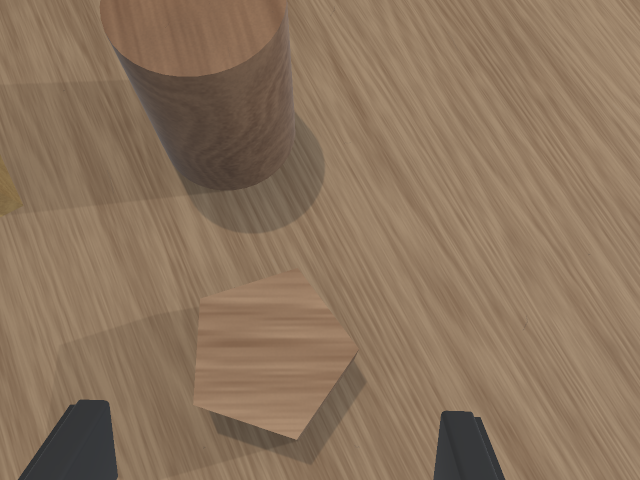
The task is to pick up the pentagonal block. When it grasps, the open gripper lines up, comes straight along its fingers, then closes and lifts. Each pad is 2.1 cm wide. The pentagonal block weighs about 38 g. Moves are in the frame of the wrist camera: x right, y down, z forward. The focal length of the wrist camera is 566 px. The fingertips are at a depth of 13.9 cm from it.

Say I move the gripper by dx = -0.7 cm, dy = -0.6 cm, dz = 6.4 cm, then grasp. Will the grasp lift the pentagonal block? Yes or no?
Yes

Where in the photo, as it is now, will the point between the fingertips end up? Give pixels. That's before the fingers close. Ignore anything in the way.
(269, 364)

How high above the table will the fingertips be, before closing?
1.7 cm
